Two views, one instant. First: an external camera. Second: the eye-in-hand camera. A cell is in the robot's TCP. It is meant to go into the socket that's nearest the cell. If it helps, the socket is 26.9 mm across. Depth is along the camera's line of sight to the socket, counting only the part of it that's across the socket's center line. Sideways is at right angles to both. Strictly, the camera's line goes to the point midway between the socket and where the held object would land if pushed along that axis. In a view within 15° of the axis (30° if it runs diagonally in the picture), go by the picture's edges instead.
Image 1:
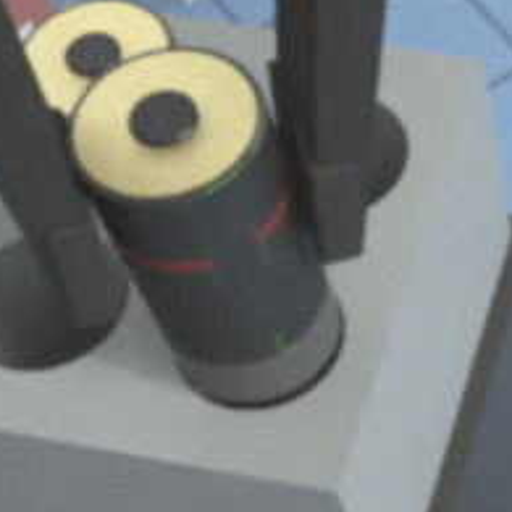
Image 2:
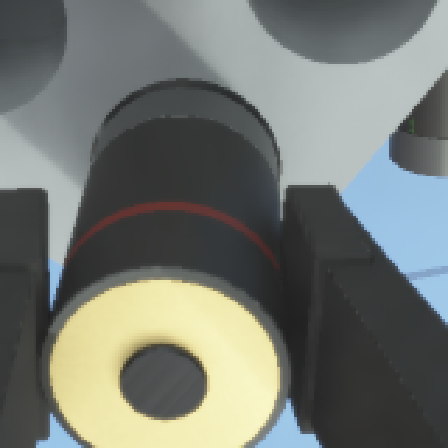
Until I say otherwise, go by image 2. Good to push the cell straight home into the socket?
Yes. It's lined up and straight, so slide it straight in.
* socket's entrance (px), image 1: (259, 336)
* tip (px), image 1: (257, 329)
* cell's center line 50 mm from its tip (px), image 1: (165, 122)
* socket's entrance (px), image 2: (185, 168)
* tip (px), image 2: (184, 173)
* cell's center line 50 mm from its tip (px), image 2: (164, 379)
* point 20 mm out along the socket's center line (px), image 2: (179, 235)
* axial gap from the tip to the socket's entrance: 1.7 mm
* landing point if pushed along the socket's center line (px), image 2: (185, 168)
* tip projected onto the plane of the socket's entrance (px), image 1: (259, 335)
